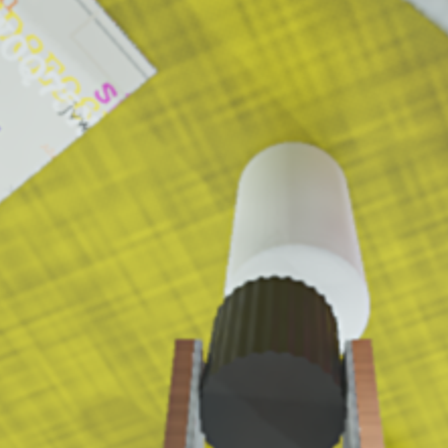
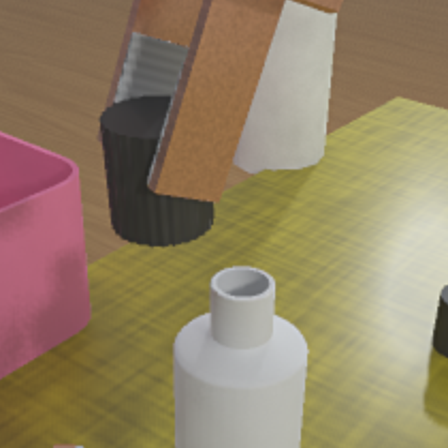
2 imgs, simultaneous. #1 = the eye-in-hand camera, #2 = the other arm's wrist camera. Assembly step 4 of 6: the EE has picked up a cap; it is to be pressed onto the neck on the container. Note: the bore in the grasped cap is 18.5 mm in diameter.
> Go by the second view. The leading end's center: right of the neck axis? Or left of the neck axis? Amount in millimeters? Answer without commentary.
20 mm left
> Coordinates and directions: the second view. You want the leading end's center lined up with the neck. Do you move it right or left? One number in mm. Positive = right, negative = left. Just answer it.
20
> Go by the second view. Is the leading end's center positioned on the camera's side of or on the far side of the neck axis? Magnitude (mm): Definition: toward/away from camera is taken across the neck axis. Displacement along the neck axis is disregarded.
16 mm to the camera's side
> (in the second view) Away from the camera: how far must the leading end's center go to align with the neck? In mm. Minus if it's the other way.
16
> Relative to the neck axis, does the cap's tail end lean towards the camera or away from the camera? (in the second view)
Towards
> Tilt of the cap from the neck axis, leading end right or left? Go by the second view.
Right
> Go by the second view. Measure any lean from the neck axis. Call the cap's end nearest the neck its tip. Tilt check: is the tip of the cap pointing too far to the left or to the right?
right
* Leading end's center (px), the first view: (275, 330)
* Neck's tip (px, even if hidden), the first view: (297, 357)
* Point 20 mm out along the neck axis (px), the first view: (299, 412)
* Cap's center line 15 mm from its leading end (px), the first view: (273, 375)
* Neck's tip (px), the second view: (242, 282)
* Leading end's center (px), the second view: (162, 220)
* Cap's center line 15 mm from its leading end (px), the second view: (158, 162)
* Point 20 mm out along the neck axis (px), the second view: (245, 216)
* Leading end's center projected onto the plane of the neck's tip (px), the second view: (165, 315)
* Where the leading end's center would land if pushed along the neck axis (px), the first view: (276, 262)
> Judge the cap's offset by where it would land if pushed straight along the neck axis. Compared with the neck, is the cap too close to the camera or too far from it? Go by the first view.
Too close
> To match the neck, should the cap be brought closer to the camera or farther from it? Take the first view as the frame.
Farther
